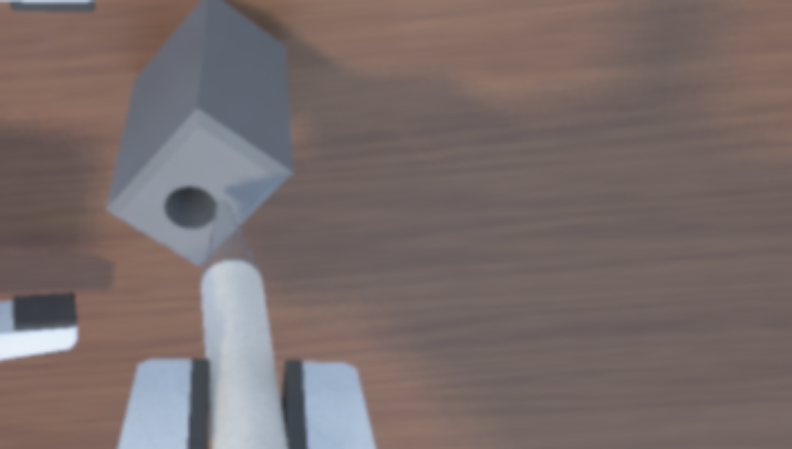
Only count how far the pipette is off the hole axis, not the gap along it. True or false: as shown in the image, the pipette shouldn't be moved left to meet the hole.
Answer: False

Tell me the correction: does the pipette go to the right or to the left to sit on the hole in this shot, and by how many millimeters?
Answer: To the left, 5 millimeters

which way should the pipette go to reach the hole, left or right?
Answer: left

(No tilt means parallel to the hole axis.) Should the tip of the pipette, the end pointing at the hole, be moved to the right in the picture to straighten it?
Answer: Yes

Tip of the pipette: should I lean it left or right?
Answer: Right.

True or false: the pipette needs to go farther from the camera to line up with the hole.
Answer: True

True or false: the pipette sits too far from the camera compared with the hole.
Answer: False

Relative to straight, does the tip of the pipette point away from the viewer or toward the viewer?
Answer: away

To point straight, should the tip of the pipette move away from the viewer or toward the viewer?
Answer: toward

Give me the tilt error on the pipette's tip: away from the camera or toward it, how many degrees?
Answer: Away from the camera, 3.3°
